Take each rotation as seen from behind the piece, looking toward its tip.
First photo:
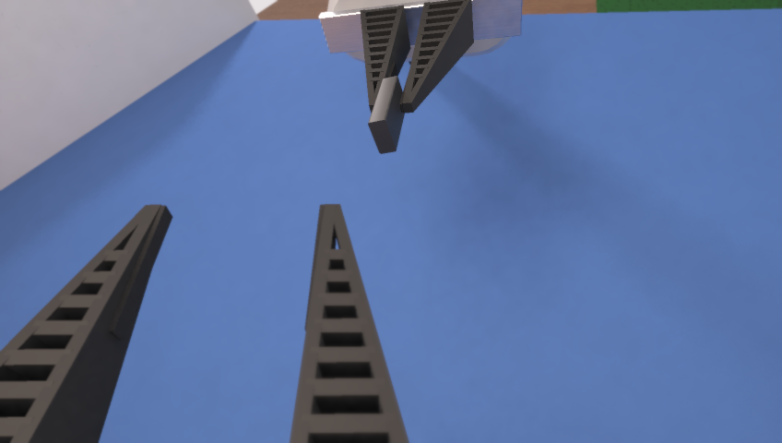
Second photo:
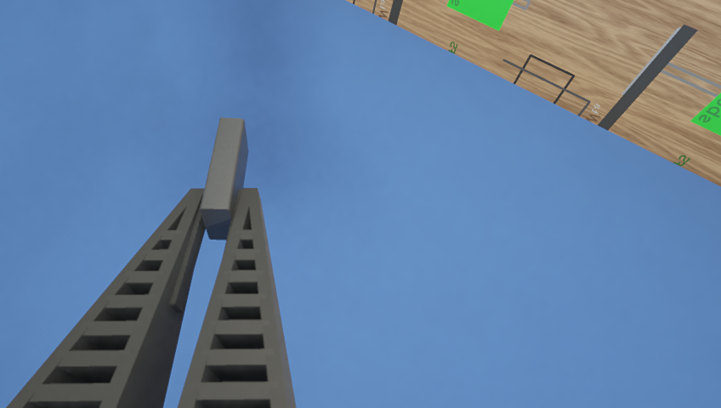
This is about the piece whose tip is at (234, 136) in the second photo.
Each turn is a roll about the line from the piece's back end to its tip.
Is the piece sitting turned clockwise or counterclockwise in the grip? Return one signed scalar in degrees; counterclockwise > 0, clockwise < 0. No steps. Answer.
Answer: -7
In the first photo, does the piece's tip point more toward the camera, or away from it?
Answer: toward
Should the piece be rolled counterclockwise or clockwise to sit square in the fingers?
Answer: counterclockwise
